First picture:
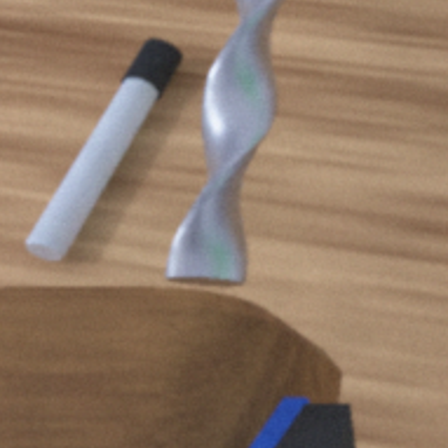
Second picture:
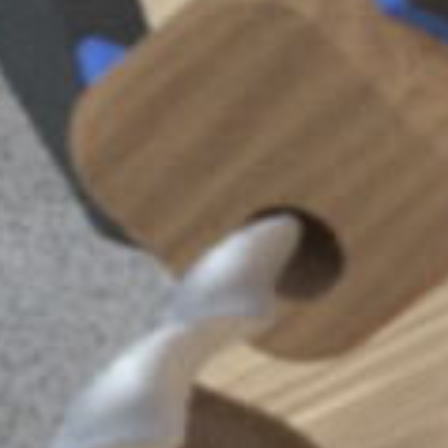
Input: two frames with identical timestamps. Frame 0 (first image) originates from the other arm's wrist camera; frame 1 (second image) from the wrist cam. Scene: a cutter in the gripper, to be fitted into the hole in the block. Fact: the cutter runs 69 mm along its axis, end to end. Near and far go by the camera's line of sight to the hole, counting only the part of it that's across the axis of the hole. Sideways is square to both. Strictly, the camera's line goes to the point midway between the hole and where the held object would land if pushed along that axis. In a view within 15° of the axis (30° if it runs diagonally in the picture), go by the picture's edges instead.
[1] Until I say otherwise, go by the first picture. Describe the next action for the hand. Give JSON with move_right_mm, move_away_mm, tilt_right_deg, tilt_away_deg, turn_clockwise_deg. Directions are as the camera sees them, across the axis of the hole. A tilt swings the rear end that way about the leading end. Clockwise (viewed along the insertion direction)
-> {"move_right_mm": 3.0, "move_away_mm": 0.8, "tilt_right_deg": 0, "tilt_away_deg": 0, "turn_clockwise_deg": 0}
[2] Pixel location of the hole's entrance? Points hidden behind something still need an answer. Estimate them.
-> (229, 343)
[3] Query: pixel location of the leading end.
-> (205, 281)
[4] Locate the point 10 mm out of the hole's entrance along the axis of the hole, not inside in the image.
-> (247, 242)
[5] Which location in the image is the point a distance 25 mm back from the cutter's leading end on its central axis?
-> (251, 48)
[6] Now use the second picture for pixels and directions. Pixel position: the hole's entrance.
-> (288, 257)
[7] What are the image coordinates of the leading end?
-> (269, 250)
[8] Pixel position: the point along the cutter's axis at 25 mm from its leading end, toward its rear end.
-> (142, 406)
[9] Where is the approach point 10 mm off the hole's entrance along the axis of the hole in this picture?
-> (246, 310)
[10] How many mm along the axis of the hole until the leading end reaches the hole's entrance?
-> 5 mm
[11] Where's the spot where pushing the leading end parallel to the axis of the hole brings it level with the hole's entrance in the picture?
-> (292, 222)
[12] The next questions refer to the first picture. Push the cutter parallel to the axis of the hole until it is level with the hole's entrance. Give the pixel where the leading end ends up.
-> (193, 338)
